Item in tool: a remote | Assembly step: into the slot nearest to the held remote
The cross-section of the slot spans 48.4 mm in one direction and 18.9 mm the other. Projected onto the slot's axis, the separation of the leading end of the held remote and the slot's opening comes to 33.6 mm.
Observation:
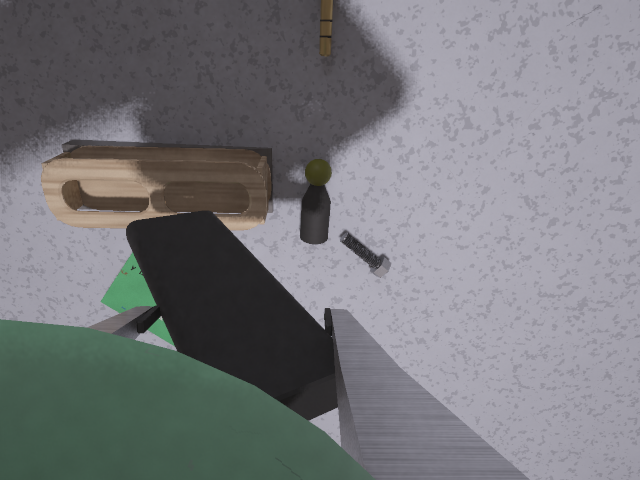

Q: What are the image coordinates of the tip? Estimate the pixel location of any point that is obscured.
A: [172, 227]
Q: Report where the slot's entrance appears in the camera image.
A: [206, 199]
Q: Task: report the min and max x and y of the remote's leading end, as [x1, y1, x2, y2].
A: [127, 211, 213, 243]
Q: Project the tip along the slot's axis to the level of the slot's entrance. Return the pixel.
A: [190, 202]
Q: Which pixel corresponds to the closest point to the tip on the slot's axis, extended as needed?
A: [190, 223]
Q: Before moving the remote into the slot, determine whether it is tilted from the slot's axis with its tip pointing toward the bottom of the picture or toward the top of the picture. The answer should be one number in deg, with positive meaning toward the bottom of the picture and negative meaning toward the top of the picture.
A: -1
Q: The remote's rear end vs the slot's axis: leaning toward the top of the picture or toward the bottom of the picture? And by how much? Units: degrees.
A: down, 1°
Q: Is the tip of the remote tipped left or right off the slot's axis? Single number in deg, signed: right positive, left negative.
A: -31
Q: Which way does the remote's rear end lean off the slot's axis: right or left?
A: right
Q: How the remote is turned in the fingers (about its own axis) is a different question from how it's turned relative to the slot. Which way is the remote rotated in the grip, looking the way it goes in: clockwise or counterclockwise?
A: clockwise
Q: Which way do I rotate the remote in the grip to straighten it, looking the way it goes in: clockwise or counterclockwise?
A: counterclockwise
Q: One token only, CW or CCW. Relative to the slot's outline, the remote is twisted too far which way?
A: CW
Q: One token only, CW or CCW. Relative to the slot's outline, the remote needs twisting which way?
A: CCW
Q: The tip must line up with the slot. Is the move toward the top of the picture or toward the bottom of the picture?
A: up
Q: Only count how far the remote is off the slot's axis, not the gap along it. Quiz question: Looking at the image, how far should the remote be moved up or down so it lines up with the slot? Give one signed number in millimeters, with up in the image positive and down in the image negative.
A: +2 mm
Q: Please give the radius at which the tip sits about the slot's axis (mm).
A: 9 mm
